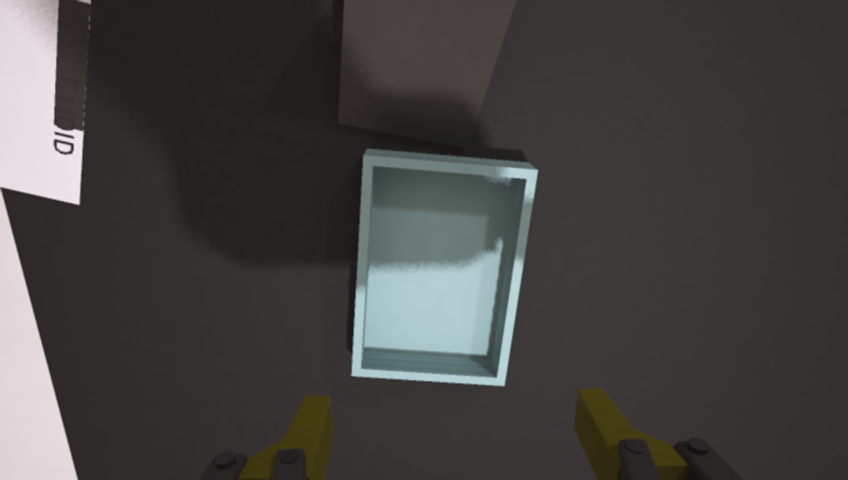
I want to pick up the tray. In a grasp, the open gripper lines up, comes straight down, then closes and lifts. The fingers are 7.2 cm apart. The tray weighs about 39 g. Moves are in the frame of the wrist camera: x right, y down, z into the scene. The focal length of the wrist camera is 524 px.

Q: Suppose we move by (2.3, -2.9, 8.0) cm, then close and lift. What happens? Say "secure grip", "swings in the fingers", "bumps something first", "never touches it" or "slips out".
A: secure grip

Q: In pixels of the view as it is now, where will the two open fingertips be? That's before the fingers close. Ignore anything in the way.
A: (415, 291) and (576, 287)

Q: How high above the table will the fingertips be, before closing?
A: 1.5 cm

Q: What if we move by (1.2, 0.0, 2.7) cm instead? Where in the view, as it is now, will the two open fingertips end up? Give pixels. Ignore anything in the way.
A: (381, 389) and (588, 384)

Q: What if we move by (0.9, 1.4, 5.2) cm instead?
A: (377, 407) and (560, 402)

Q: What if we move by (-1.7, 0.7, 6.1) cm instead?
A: (315, 384) and (490, 379)

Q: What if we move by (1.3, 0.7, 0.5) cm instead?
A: (378, 434) and (614, 427)
